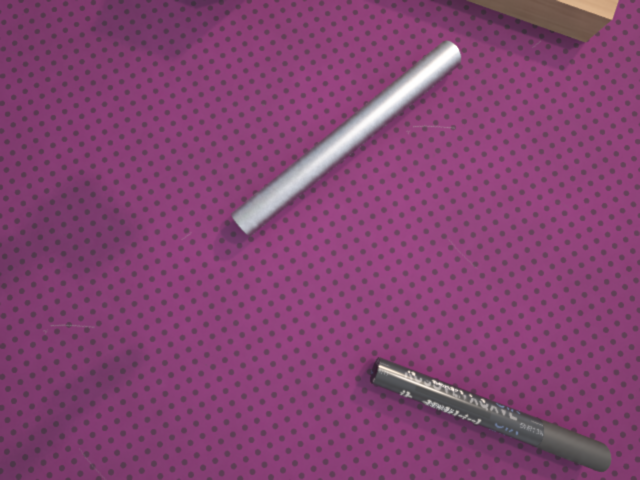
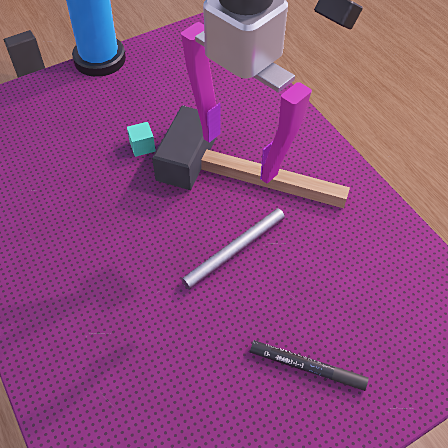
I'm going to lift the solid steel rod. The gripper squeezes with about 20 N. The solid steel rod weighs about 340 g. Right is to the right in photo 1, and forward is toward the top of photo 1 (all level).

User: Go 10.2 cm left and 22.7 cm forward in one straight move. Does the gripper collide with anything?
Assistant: No
